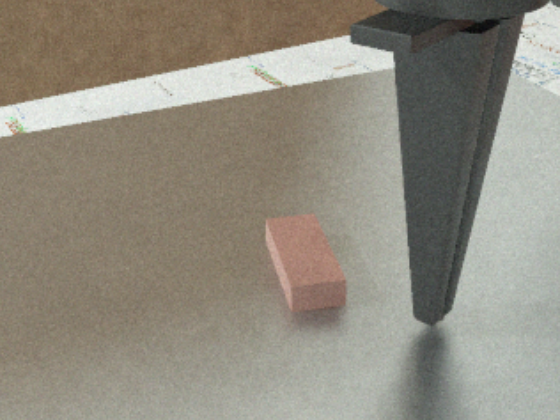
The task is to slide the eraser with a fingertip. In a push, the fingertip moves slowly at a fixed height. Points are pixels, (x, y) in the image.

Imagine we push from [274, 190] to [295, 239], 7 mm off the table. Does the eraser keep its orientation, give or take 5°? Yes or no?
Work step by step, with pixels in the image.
In the image, it goes mostly down.
The center of mass is at [303, 259].
The push's line passes through the center of mass.
Pushing down, through the center of mass, slides it with almost no turn.
Answer: Yes
